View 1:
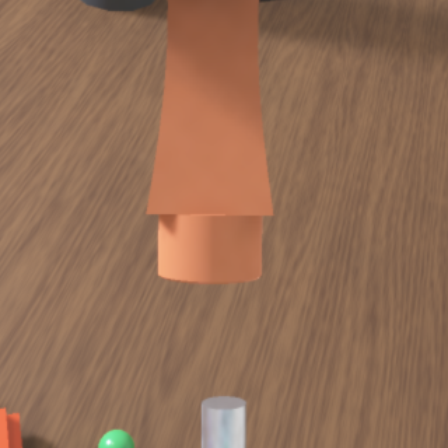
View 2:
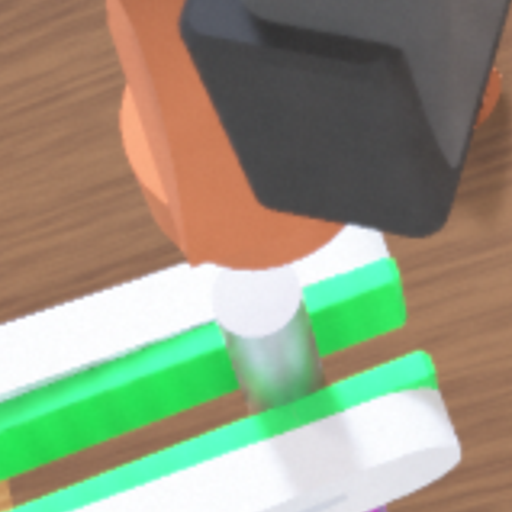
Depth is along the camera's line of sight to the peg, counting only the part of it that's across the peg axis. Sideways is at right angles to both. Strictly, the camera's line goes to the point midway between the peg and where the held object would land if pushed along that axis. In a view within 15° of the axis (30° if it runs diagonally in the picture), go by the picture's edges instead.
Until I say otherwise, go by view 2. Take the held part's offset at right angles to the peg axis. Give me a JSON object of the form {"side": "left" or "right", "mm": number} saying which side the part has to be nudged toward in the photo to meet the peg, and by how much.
{"side": "left", "mm": 2}

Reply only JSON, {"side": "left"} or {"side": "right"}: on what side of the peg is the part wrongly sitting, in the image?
{"side": "right"}

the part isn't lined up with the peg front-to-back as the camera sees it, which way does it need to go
forward, toward the camera

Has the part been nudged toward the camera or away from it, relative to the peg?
Away from it
